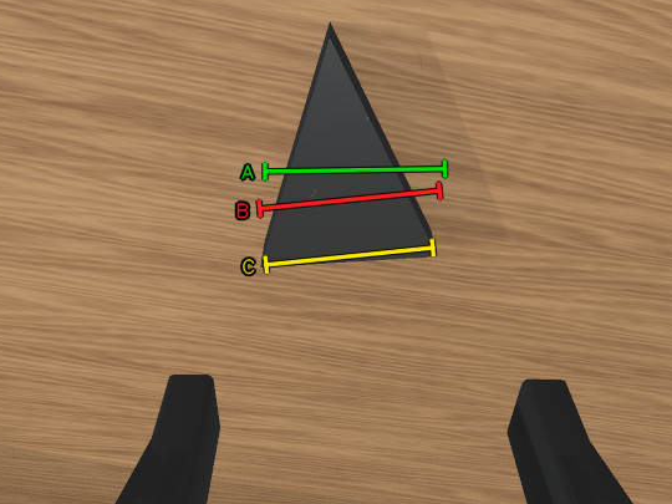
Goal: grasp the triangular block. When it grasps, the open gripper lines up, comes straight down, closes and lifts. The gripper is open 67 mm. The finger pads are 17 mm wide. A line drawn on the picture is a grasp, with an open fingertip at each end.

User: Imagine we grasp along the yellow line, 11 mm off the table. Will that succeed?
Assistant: No
